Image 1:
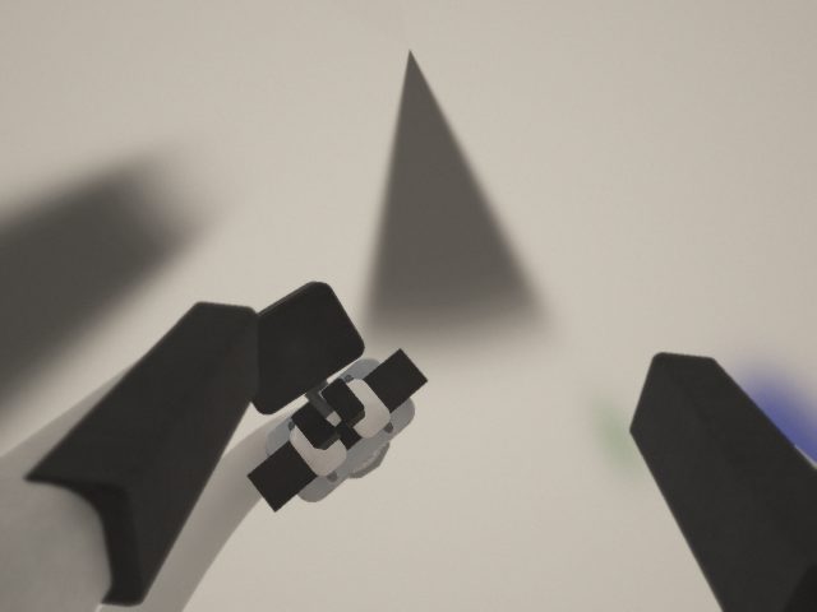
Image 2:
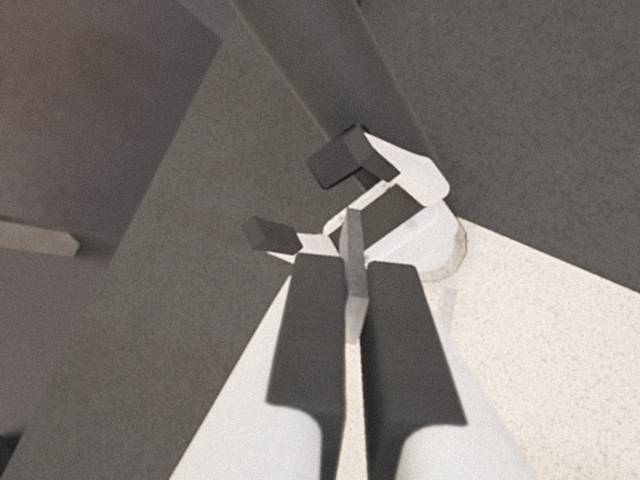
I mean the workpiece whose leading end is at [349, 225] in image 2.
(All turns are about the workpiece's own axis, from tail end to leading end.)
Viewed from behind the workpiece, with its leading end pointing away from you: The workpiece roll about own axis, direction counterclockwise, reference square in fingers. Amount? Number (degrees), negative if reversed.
-4

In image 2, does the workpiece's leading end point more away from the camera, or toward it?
away

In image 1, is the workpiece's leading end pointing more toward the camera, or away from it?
toward
